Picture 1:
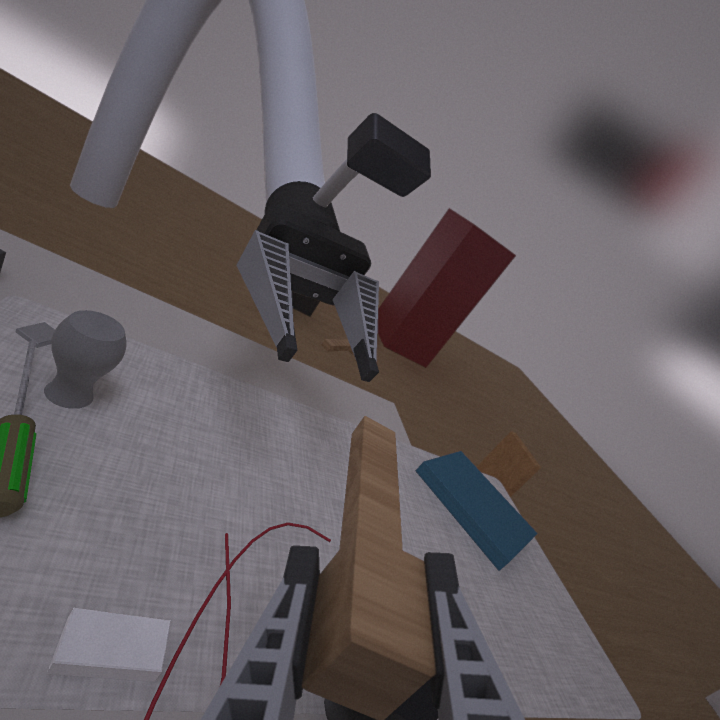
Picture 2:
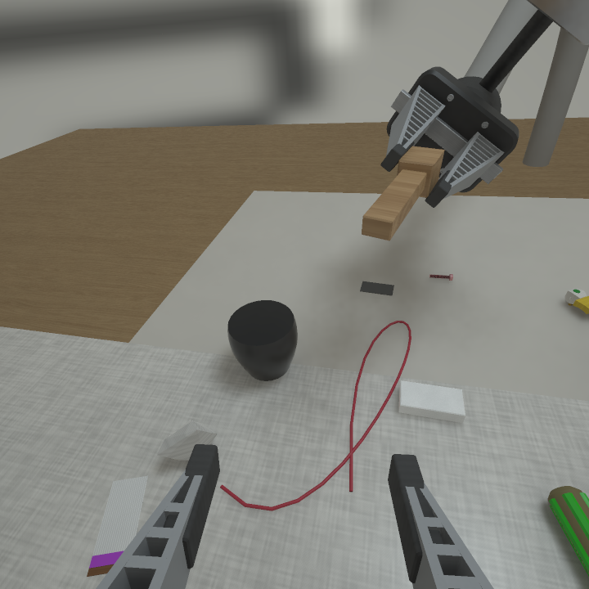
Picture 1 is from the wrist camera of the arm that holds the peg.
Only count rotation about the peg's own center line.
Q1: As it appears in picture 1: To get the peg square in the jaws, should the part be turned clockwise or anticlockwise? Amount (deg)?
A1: anticlockwise, 30°
